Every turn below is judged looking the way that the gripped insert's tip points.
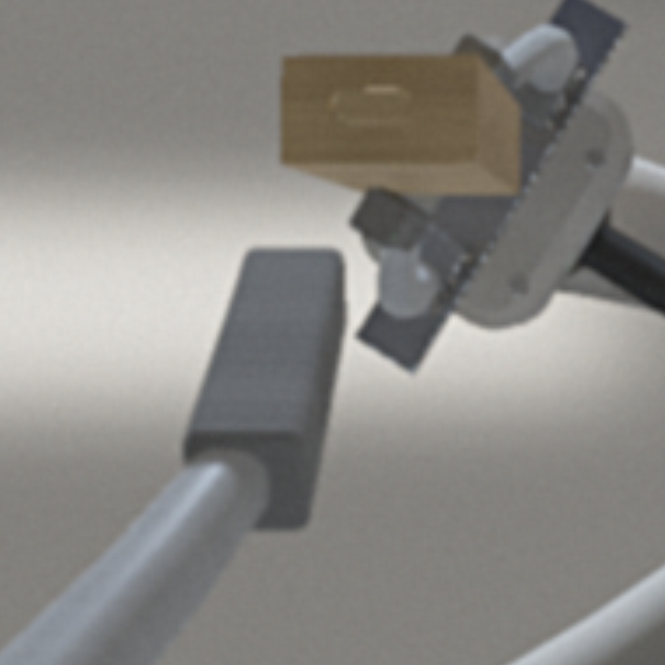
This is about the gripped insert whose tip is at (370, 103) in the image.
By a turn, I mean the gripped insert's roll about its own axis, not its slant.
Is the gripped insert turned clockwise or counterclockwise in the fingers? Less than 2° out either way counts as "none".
Clockwise

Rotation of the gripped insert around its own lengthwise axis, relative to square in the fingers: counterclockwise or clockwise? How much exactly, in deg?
Clockwise, 32°
